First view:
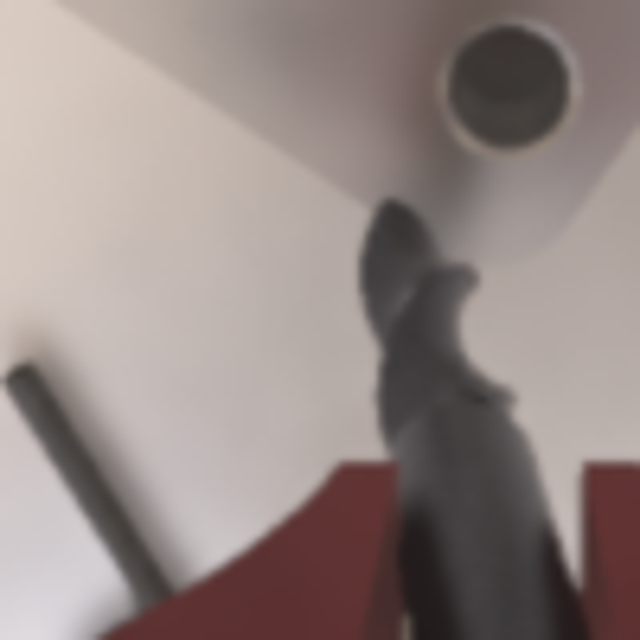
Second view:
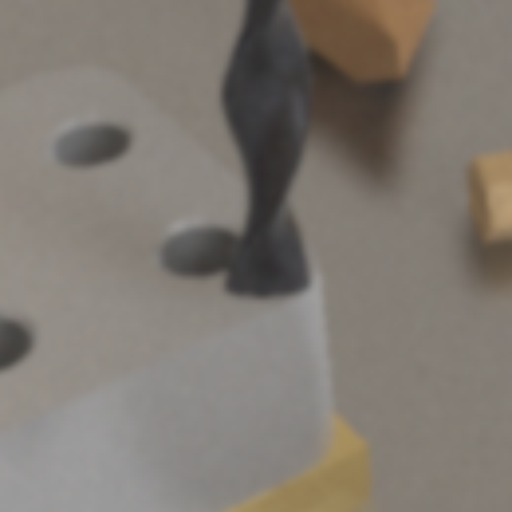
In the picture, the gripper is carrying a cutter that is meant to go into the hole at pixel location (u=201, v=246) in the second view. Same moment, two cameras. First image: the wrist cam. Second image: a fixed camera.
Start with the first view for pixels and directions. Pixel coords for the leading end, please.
[411, 248]
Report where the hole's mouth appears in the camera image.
[509, 90]
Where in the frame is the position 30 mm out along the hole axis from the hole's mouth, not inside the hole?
[513, 169]
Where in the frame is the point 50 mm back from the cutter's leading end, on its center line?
[461, 470]
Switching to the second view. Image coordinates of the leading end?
[267, 287]
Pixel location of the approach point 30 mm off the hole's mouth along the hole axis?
[176, 59]
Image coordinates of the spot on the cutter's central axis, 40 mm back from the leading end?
[265, 6]
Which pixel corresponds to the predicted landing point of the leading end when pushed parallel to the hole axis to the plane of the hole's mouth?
[269, 310]
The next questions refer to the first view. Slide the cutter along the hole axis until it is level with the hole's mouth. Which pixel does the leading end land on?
[413, 237]
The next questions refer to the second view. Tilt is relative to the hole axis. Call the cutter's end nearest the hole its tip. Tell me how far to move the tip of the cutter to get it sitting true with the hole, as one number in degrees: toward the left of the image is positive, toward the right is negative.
-5°
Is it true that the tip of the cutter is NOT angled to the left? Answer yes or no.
no
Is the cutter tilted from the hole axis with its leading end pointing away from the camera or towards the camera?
Towards
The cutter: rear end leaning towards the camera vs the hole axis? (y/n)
No
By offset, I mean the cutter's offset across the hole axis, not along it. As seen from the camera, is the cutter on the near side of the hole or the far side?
near
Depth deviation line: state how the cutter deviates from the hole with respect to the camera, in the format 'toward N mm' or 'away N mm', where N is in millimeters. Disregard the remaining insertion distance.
toward 15.3 mm
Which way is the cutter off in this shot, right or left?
It's off to the right.
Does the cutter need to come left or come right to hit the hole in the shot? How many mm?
Left, 7.9 mm
